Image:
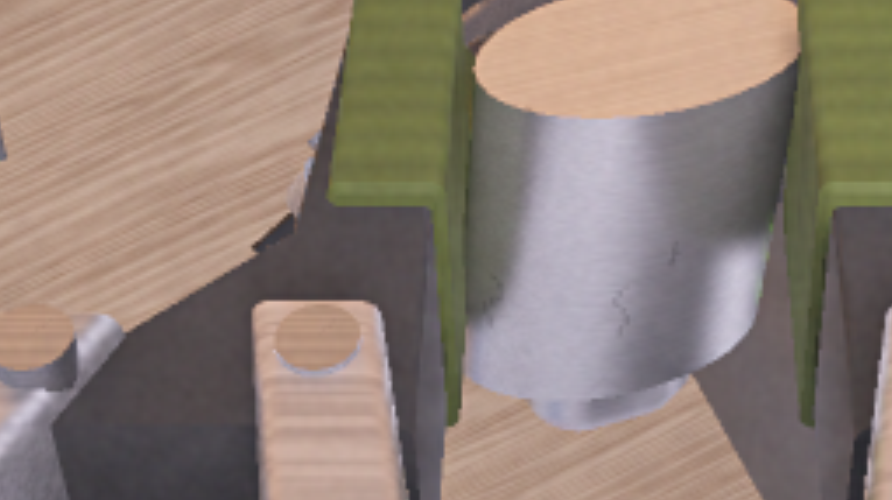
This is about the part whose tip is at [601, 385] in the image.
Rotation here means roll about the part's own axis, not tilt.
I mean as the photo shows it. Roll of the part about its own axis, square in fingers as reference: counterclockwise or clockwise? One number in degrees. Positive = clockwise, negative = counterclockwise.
-24
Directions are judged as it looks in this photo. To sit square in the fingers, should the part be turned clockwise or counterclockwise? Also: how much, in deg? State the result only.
Clockwise, 24 degrees
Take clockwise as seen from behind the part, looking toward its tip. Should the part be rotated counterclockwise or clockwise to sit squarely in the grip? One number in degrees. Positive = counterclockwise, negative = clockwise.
-24
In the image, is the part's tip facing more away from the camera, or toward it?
Away
